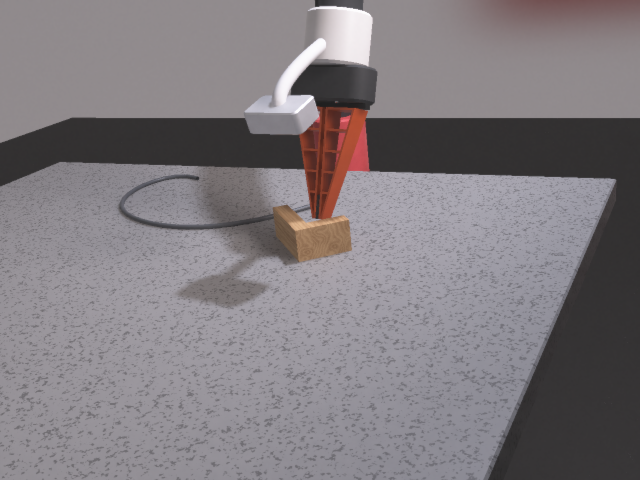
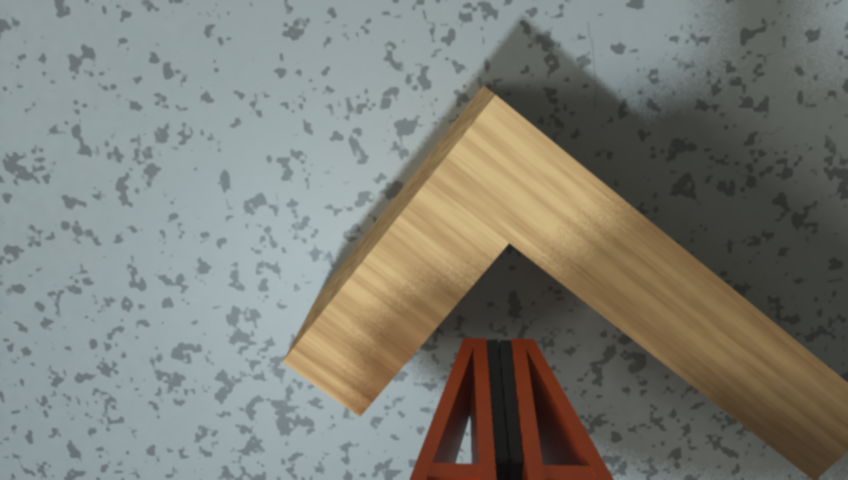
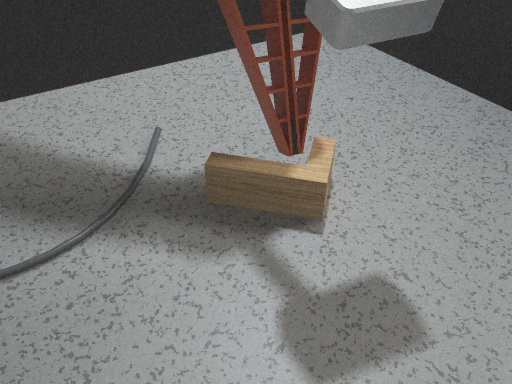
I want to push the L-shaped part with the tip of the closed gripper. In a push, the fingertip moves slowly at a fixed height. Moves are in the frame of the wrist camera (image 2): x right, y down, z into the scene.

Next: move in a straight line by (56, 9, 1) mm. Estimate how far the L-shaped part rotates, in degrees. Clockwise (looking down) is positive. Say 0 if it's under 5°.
-12
